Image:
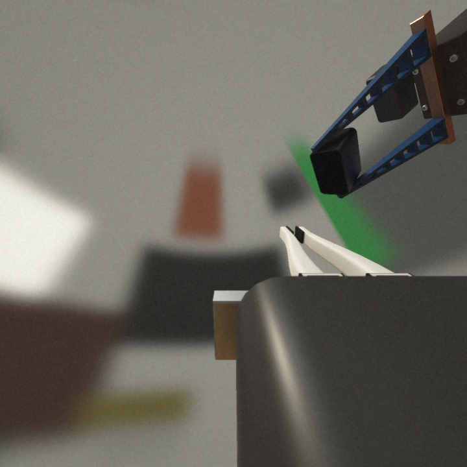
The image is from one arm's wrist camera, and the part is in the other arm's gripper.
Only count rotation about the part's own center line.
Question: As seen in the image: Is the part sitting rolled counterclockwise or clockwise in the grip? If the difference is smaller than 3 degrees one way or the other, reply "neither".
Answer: Clockwise
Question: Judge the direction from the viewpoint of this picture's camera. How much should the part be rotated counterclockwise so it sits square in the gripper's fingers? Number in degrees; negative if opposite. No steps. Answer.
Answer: 14
